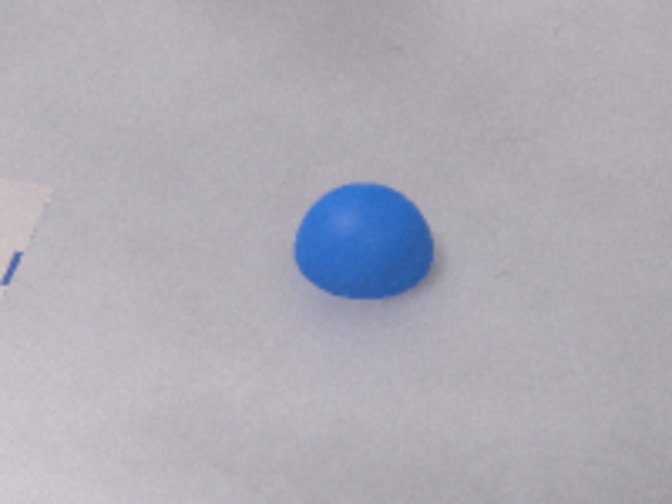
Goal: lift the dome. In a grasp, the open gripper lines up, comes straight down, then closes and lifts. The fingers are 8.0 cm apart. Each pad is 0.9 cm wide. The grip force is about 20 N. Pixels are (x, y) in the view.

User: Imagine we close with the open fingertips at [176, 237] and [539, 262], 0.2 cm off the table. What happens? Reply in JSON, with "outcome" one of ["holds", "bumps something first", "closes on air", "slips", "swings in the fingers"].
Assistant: {"outcome": "holds"}
